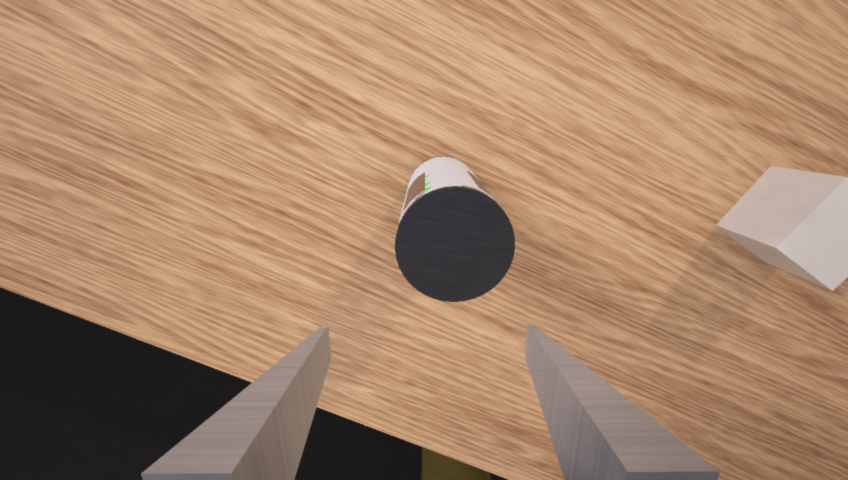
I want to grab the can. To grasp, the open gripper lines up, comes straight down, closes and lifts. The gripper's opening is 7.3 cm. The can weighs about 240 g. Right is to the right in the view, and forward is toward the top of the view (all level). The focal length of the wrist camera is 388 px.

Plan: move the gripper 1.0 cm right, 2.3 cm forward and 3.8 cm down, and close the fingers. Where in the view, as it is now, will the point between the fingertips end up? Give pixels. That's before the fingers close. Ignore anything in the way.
(450, 248)

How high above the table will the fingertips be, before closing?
13.1 cm

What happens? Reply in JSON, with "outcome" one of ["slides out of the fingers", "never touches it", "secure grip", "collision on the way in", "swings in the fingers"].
{"outcome": "secure grip"}

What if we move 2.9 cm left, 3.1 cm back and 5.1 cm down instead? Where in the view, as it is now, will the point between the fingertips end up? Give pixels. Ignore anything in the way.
(371, 338)

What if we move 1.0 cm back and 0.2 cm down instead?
(427, 360)

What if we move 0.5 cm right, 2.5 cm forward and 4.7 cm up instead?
(451, 357)

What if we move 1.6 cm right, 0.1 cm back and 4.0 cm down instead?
(460, 296)

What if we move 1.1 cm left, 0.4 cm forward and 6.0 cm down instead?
(405, 270)

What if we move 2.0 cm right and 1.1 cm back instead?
(478, 365)

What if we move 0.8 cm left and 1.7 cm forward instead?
(405, 299)

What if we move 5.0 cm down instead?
(427, 284)
